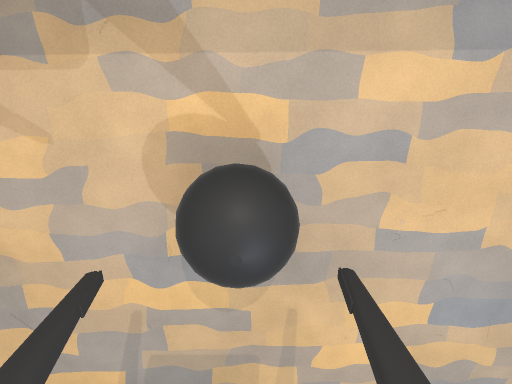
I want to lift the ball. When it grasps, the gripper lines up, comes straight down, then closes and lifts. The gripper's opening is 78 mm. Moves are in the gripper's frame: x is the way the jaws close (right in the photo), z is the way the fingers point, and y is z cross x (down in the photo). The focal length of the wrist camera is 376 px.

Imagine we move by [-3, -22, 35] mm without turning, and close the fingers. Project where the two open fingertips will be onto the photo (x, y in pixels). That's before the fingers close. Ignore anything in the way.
[117, 174] and [316, 172]

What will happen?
A finger catches its edge, and pushes it aside.

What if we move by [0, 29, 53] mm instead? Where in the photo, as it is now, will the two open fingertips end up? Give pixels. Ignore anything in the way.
[151, 256] and [309, 254]

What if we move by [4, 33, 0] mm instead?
[129, 347] and [340, 344]

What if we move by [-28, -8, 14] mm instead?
[33, 234] and [253, 232]

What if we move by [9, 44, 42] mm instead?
[169, 295] and [329, 292]
